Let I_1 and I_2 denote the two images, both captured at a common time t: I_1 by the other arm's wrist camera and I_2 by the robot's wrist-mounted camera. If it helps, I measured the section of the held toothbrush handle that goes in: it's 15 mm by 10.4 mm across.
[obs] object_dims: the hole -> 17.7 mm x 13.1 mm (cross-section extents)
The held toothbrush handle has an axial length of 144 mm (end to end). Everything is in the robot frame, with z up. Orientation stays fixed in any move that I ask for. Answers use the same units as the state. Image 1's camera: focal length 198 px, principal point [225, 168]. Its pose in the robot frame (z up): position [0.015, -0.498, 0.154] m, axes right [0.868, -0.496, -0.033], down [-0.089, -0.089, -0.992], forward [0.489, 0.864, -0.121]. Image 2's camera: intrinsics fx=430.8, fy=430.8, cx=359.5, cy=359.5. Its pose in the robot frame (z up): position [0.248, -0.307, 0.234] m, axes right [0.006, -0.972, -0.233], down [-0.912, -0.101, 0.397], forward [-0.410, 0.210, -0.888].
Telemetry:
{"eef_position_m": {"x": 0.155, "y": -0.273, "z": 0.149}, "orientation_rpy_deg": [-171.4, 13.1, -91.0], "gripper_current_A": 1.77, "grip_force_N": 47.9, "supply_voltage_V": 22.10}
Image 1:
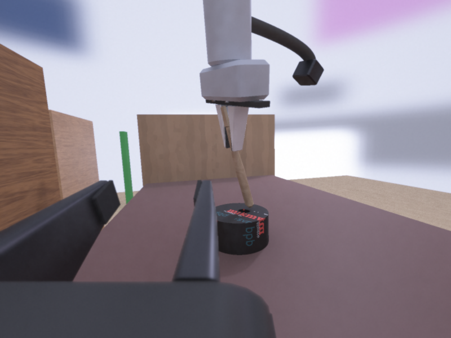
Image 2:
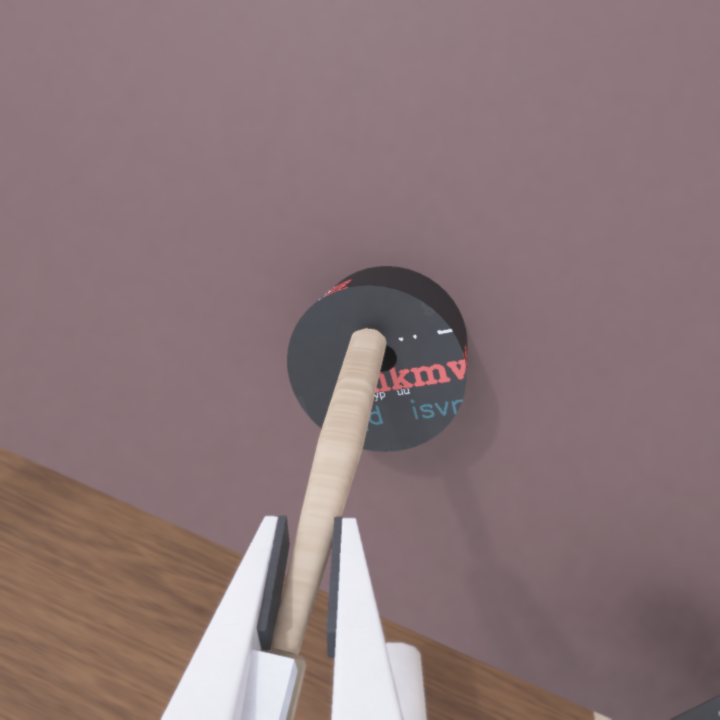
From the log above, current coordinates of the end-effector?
{"x": 0.155, "y": -0.273, "z": 0.149}
